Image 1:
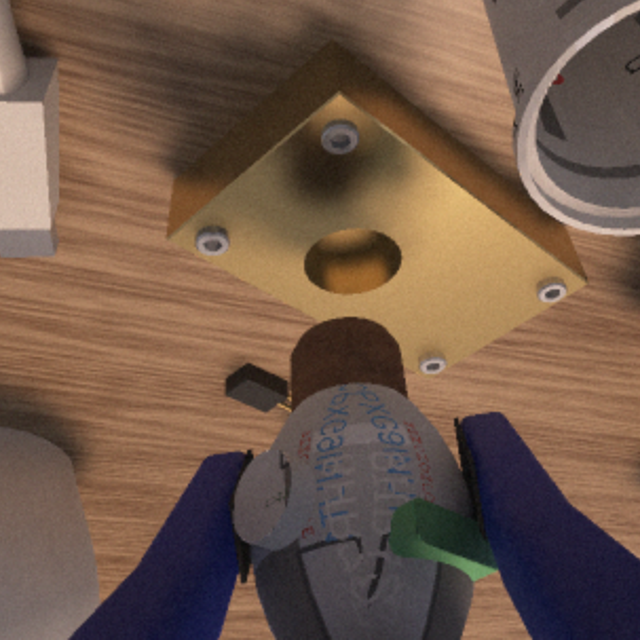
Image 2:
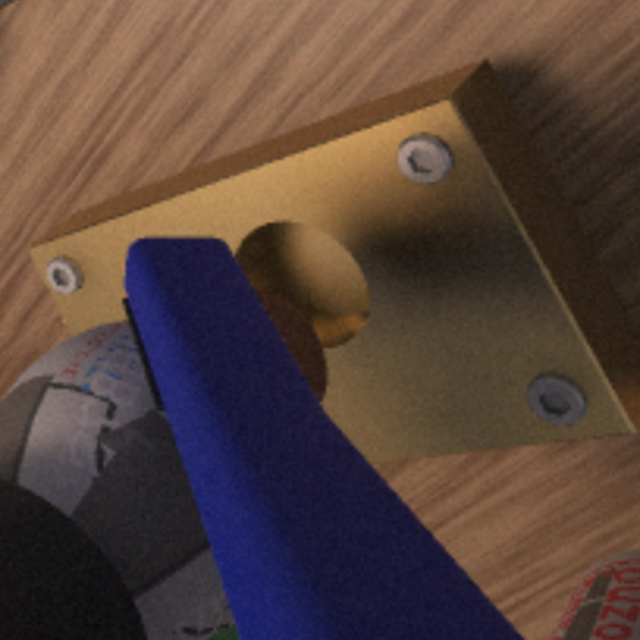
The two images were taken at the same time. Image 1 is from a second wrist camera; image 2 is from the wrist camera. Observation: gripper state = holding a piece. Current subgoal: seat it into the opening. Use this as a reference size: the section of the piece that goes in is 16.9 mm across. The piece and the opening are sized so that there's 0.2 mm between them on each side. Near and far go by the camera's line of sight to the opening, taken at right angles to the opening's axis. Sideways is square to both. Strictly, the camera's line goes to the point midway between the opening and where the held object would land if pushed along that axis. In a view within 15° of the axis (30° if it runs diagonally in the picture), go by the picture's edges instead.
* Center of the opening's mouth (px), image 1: (353, 262)
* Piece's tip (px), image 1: (344, 346)
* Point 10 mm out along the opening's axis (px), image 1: (358, 308)
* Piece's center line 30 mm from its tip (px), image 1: (364, 550)
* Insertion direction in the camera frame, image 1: [-0.10, -0.64, 0.76]
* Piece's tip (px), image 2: (259, 346)
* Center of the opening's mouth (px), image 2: (299, 285)
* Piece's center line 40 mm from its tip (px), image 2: (62, 562)
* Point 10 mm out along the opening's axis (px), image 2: (265, 321)
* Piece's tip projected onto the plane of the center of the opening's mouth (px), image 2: (324, 274)
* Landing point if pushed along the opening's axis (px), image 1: (335, 254)
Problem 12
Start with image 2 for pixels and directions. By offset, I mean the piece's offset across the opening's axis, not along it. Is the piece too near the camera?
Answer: Yes
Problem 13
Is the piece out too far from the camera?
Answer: No
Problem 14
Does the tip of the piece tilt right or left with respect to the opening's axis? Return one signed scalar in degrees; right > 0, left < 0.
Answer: 0
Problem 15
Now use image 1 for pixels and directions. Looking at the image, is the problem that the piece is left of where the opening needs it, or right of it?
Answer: It's left of it.
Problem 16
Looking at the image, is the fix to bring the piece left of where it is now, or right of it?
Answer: The fix is to bring it right.
